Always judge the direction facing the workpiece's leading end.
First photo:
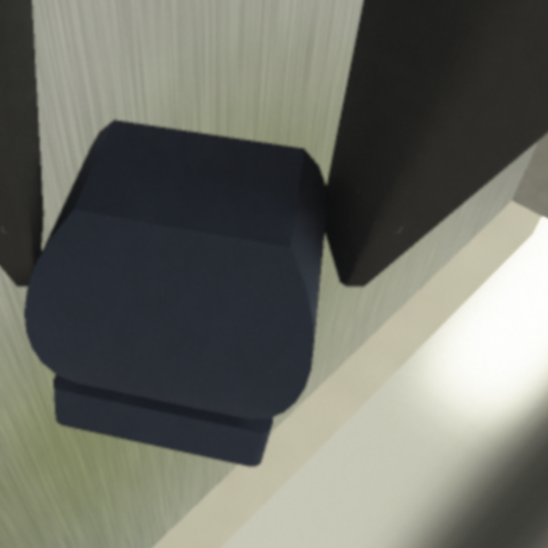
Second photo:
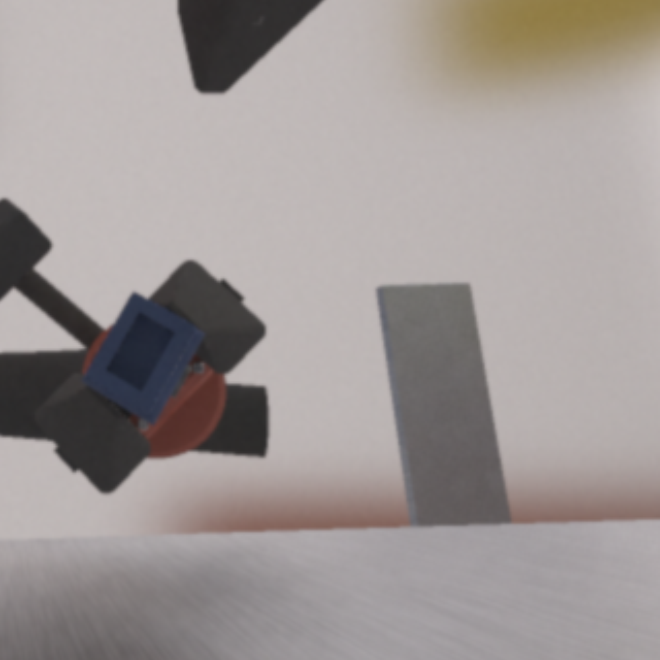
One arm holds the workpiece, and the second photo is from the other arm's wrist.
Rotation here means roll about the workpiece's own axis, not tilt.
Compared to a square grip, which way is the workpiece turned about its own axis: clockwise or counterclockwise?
Counterclockwise
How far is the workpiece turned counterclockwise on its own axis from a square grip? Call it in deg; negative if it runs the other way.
14
